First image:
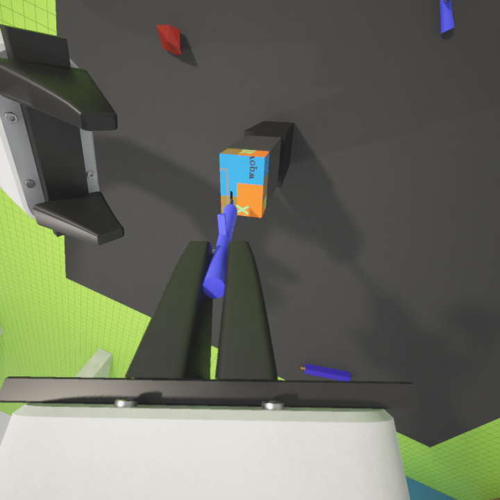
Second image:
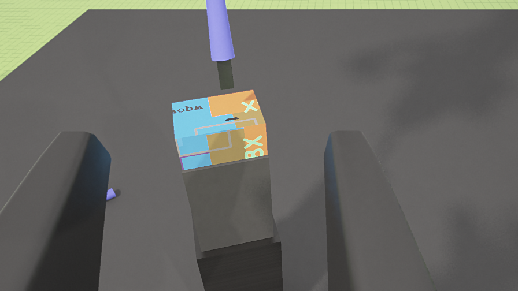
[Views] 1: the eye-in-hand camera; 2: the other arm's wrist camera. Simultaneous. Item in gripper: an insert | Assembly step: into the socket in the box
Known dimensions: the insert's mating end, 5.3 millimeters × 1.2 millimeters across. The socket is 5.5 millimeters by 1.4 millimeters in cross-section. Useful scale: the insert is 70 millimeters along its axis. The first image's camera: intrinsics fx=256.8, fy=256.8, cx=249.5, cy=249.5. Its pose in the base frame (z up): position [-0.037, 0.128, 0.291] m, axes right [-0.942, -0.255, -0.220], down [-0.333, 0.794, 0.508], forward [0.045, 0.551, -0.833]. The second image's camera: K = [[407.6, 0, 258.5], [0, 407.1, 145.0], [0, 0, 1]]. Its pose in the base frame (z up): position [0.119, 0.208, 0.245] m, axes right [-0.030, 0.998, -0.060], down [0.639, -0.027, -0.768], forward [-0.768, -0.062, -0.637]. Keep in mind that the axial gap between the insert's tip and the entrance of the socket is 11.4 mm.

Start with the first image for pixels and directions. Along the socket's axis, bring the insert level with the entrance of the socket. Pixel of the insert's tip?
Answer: (237, 195)

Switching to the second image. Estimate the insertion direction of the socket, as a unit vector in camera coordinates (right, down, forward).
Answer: [0.06, 0.77, 0.64]

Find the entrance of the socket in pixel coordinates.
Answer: (231, 118)

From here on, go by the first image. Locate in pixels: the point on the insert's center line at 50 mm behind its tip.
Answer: (221, 253)

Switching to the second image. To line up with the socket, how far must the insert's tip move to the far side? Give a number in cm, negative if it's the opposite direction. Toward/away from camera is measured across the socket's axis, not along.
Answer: -0.40

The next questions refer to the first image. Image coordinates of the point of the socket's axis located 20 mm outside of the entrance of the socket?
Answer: (220, 208)

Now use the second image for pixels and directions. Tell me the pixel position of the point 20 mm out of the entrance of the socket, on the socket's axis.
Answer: (226, 73)

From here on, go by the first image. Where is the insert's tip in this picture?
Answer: (232, 202)

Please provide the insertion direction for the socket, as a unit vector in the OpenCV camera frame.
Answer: [0.22, -0.51, 0.83]

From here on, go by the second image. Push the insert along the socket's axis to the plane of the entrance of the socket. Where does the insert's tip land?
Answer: (230, 113)

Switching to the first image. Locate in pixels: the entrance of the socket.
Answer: (231, 195)

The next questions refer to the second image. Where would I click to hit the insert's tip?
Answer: (227, 88)

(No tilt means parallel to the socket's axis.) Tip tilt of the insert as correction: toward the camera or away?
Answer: As correction, the tip should be tilted 11° away from the camera.

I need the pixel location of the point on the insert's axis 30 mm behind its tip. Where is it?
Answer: (216, 6)

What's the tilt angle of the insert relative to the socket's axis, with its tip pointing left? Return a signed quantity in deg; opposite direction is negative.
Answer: 0

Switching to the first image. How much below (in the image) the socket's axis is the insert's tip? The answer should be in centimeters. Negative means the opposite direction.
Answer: 0.02
